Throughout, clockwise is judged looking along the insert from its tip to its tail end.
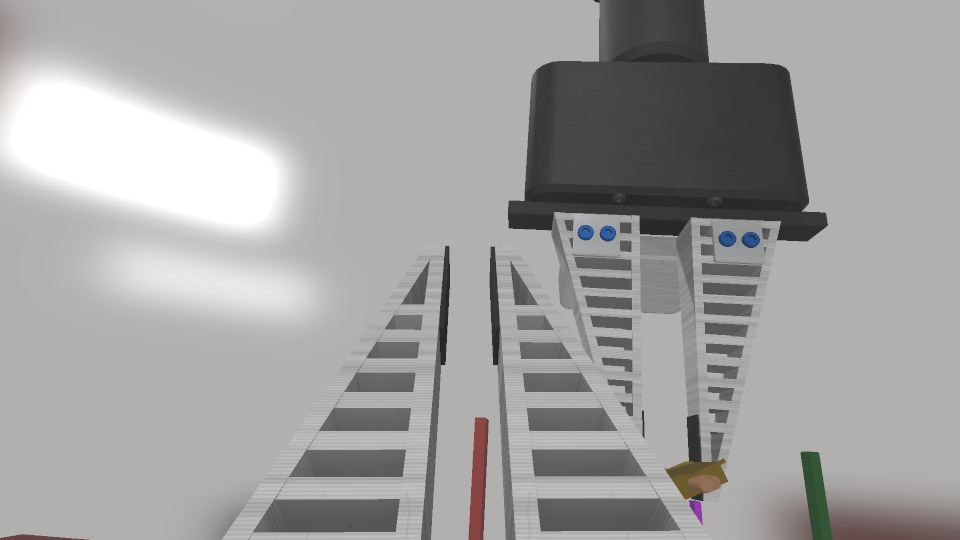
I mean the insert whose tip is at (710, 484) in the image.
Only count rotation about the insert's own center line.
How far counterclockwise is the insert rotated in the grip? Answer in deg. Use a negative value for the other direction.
25
